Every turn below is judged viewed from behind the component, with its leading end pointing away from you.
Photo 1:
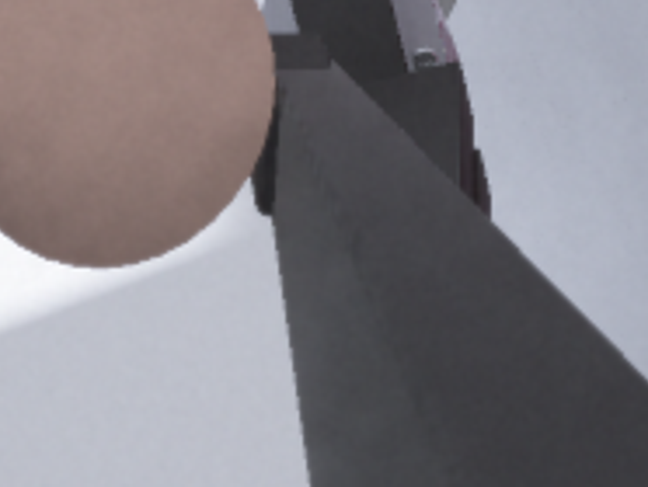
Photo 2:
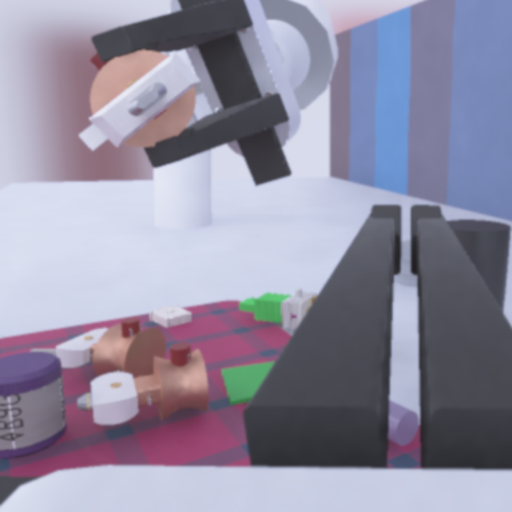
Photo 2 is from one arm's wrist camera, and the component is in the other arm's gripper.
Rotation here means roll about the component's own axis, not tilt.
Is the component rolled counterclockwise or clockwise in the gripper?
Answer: clockwise
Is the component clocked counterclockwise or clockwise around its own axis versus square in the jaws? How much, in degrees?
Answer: 19.2 degrees clockwise
